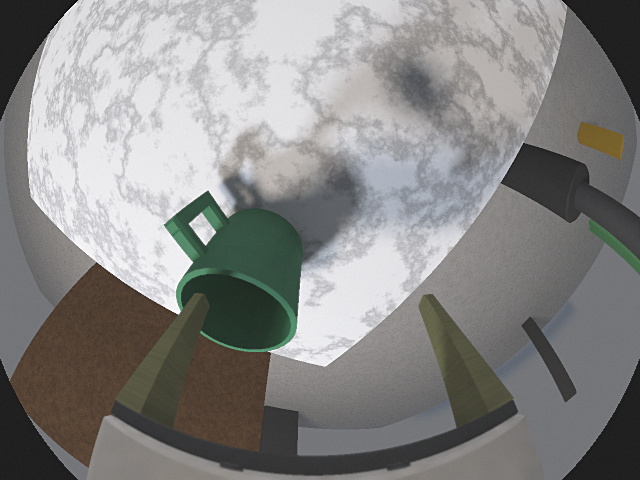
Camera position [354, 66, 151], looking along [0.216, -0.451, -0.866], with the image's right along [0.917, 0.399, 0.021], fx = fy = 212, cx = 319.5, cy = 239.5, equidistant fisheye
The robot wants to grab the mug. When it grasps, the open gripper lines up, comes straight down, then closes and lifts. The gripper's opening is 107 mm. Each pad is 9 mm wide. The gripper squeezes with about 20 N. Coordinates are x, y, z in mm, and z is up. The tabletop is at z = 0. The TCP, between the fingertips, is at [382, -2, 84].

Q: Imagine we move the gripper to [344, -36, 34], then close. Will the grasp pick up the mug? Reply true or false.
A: true

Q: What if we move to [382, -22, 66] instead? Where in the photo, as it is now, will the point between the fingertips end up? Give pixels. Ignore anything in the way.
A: [300, 304]

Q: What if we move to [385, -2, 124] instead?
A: [324, 389]

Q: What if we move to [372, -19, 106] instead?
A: [279, 357]
